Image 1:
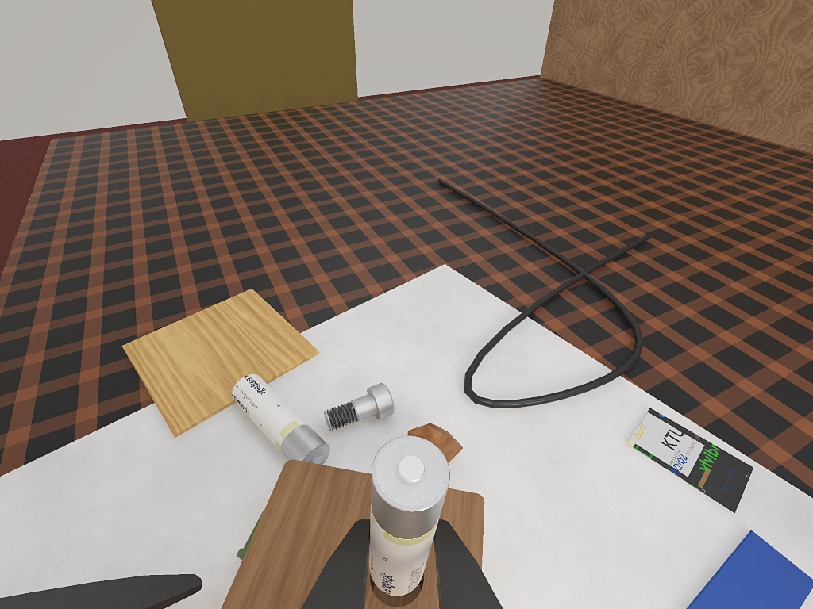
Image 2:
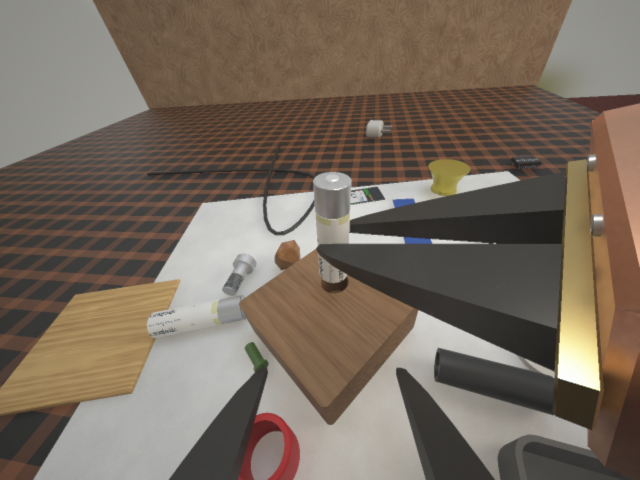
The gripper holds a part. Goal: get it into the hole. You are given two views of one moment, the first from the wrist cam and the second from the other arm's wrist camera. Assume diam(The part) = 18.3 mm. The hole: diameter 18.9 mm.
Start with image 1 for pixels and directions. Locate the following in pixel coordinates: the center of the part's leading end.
(396, 563)
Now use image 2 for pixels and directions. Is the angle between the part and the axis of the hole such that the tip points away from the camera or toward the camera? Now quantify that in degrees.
toward, 1 degree
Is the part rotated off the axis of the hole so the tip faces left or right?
left
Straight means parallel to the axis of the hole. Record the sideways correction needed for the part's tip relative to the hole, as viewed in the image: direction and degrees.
Right, 4°
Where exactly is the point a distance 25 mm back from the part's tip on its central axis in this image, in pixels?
(333, 243)
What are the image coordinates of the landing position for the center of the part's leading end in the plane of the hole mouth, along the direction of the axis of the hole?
(334, 281)
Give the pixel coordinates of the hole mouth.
(334, 282)
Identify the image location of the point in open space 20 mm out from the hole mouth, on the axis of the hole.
(332, 261)
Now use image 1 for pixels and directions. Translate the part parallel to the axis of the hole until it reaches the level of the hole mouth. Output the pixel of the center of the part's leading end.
(396, 574)
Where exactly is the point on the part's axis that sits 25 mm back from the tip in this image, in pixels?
(401, 535)
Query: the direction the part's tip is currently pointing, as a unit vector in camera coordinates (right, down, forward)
[-0.06, 0.74, 0.66]
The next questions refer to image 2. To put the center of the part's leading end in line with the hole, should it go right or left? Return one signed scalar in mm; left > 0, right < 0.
-0.1
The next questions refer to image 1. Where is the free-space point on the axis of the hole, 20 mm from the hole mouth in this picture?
(396, 552)
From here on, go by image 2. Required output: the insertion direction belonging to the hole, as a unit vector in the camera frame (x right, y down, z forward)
[0.08, 0.74, 0.66]
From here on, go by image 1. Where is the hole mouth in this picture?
(396, 575)
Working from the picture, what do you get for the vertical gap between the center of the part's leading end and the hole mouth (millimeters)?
9.9 mm
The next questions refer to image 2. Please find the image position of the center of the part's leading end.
(333, 272)
